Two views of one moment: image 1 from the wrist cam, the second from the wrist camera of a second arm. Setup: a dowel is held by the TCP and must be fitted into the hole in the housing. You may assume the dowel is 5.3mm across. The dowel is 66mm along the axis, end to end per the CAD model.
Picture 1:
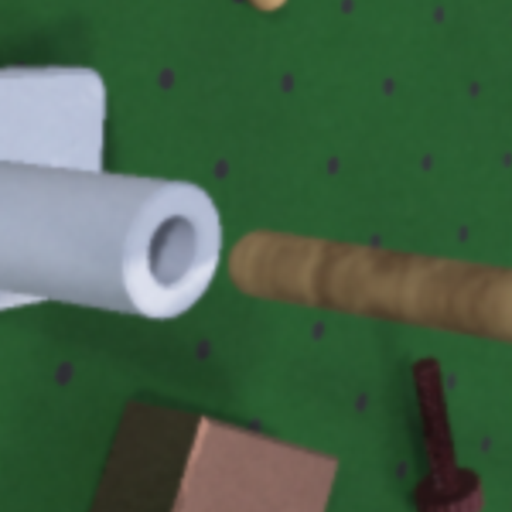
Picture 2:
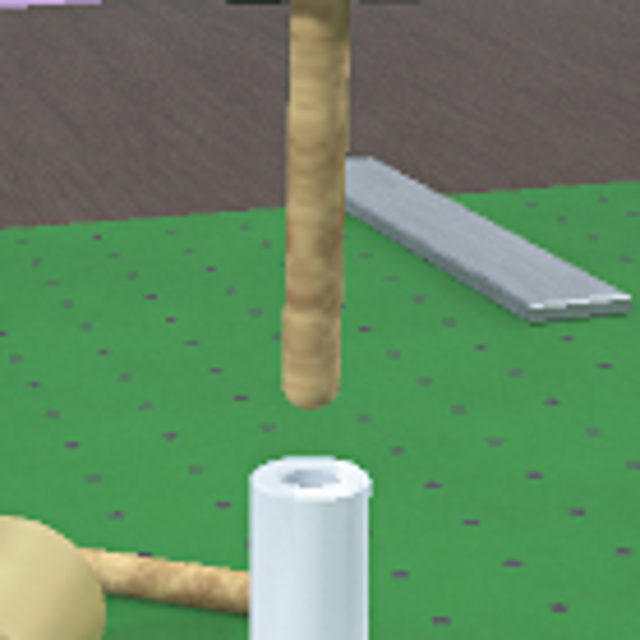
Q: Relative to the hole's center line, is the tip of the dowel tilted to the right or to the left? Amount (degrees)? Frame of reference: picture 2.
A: left, 1°

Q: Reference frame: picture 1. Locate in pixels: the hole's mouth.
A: (176, 250)

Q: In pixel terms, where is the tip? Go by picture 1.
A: (236, 259)

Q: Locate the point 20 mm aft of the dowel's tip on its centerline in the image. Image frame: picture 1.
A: (434, 292)

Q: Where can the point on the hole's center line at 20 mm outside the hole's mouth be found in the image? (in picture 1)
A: (364, 277)

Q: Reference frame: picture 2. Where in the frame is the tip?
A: (310, 408)

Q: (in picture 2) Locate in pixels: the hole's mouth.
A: (309, 475)

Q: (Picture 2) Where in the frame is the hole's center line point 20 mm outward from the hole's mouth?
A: (311, 273)

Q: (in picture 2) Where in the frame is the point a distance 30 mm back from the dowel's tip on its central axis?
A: (318, 94)

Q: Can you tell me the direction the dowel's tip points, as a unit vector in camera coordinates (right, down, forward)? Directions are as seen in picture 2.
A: [0.01, 0.95, 0.31]

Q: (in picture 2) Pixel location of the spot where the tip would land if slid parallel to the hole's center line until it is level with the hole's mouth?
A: (309, 475)

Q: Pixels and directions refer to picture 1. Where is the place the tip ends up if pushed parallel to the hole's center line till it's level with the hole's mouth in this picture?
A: (176, 250)

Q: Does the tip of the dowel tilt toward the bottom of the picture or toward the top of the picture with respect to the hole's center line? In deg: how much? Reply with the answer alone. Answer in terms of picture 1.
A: up, 1°
